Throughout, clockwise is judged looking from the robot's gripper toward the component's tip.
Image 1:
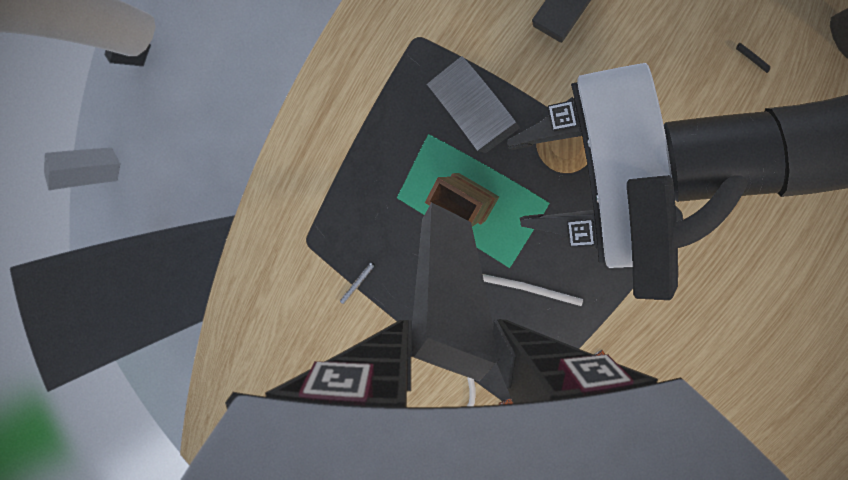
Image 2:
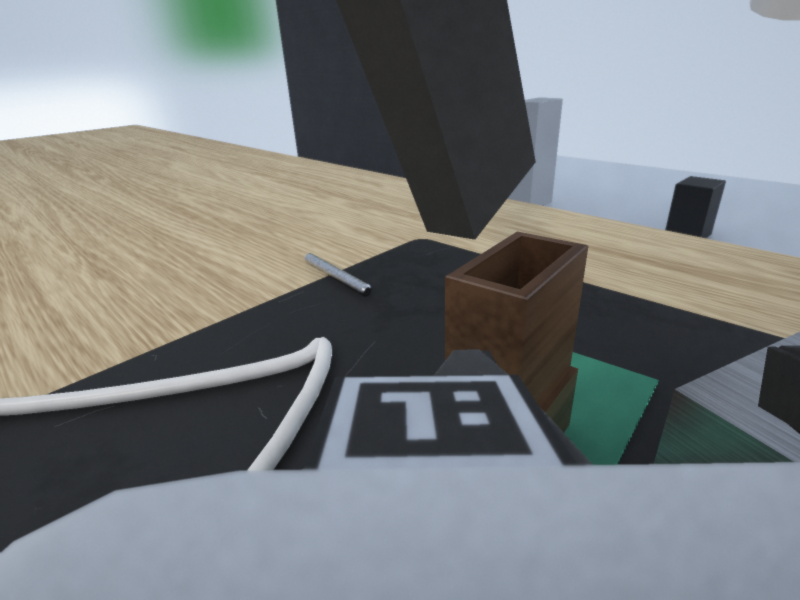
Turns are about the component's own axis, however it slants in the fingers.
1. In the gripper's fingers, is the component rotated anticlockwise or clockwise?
Clockwise
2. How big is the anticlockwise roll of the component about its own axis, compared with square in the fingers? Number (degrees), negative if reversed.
-26
